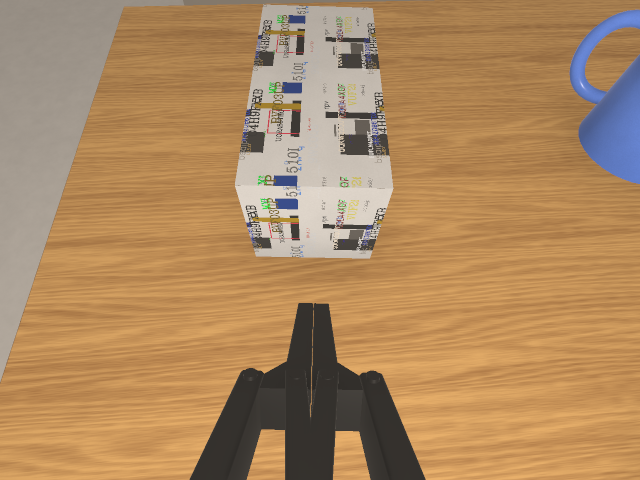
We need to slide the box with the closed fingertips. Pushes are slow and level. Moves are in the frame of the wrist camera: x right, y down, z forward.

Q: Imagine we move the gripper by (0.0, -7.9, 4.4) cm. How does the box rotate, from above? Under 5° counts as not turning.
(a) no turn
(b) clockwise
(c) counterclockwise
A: a

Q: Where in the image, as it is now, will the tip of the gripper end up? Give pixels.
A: (314, 171)

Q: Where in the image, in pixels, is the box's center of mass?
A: (315, 129)

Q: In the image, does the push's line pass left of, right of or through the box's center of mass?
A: Through it

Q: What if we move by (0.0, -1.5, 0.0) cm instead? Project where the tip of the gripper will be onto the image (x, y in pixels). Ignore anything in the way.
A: (313, 288)

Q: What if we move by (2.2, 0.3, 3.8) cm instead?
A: (351, 309)

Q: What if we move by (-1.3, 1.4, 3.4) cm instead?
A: (291, 331)

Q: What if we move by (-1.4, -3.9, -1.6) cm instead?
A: (279, 236)

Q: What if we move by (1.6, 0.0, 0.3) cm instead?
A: (346, 317)

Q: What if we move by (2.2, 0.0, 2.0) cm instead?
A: (354, 310)

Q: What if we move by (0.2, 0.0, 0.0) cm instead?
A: (316, 319)

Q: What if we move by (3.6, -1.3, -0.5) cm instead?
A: (390, 294)
